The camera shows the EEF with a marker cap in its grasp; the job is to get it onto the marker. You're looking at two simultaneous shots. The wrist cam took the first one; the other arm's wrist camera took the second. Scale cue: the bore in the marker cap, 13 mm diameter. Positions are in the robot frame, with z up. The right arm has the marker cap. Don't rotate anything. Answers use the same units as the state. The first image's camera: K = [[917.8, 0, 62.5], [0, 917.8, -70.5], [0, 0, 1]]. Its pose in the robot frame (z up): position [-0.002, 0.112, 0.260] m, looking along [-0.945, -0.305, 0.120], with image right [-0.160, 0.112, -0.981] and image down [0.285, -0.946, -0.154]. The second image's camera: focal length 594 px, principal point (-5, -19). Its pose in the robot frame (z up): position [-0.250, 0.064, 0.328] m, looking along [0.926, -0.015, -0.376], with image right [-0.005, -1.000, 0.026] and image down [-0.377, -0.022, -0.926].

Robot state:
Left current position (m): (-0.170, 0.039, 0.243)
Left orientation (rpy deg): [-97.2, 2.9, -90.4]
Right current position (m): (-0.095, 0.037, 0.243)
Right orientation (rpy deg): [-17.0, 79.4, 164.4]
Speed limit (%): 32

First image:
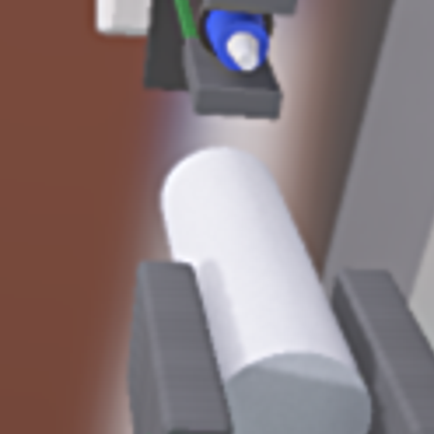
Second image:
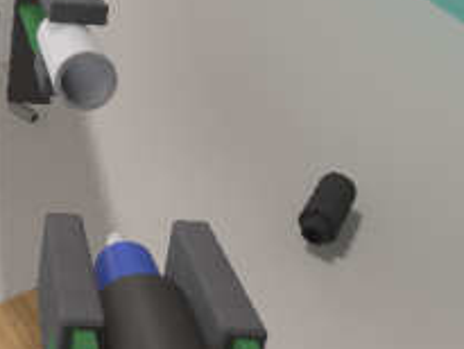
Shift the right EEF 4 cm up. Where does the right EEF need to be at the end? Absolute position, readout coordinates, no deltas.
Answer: (-0.095, 0.037, 0.283)

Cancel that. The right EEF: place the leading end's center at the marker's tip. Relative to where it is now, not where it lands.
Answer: (-0.047, 0.001, -0.005)
